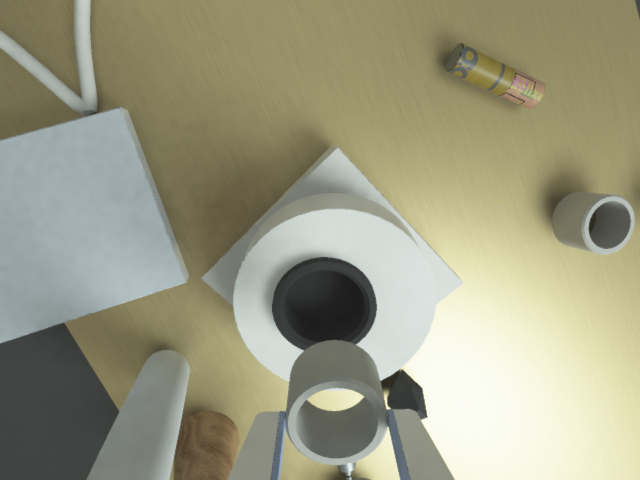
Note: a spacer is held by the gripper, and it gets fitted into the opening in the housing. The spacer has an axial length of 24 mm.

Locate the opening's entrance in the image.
(324, 309)

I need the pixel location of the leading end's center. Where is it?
(334, 380)

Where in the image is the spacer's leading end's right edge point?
(378, 378)

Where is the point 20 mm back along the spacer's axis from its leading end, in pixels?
(336, 416)

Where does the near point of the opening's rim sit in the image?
(322, 272)

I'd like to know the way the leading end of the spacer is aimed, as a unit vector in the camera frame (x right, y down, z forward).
[0.00, -0.27, 0.96]

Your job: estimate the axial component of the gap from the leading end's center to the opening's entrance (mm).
39 mm

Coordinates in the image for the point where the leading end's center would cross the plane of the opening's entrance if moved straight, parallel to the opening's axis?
(331, 324)

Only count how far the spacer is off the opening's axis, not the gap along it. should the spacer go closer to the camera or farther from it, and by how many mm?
closer to the camera, 7 mm

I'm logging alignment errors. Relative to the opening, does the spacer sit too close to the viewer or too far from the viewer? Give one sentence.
It sits too far from the viewer.

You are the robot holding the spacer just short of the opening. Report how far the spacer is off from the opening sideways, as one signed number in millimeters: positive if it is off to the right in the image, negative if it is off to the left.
+3 mm

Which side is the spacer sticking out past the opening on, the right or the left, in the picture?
right

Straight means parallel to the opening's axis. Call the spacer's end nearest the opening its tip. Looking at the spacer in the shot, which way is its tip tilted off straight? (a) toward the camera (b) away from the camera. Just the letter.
b

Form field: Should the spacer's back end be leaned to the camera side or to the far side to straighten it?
The back end should be leaned 4° to the far side.
